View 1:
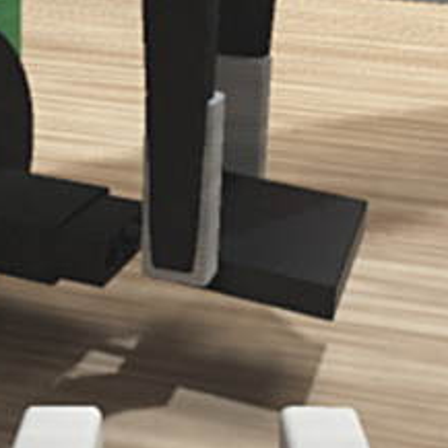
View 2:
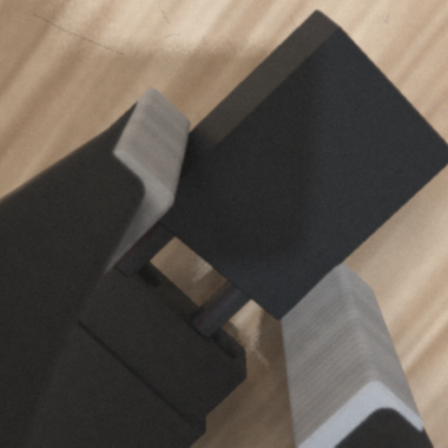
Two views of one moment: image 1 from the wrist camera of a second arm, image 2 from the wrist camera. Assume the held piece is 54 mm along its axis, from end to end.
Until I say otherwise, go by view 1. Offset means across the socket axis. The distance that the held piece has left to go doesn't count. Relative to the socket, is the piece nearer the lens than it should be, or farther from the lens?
Farther
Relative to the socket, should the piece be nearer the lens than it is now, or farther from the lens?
Nearer
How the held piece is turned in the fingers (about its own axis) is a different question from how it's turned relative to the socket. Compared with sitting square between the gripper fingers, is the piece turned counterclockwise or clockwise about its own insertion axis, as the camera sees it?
Counterclockwise
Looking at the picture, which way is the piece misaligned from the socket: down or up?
Up
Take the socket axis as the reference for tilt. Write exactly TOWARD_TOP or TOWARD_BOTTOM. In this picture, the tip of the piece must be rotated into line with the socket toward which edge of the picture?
TOWARD_BOTTOM
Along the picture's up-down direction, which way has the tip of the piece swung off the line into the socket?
Upward
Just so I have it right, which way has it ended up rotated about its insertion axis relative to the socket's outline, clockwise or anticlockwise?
Anticlockwise
